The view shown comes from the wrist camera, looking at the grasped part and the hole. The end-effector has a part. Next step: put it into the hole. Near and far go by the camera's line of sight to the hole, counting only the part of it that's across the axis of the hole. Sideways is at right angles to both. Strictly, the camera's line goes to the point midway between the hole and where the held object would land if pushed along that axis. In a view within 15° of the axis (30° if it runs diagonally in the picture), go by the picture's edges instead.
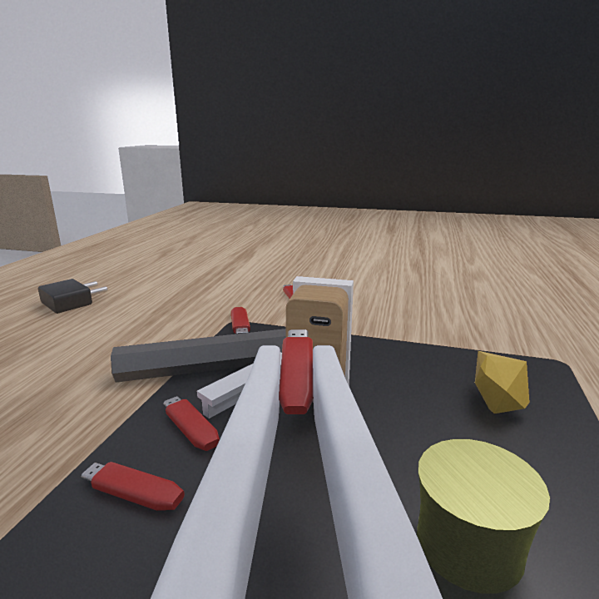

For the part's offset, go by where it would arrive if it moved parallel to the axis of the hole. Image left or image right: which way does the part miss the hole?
Image left
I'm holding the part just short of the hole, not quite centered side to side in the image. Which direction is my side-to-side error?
Leftward.
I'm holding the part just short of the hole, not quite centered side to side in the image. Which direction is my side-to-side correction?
Rightward.
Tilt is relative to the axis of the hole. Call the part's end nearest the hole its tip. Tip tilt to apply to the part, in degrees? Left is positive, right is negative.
-15°
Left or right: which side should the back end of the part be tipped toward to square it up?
Left
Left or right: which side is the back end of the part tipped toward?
Right
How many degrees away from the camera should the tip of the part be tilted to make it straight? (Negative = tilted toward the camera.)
5°
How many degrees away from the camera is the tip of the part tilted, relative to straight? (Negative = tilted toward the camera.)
-5°
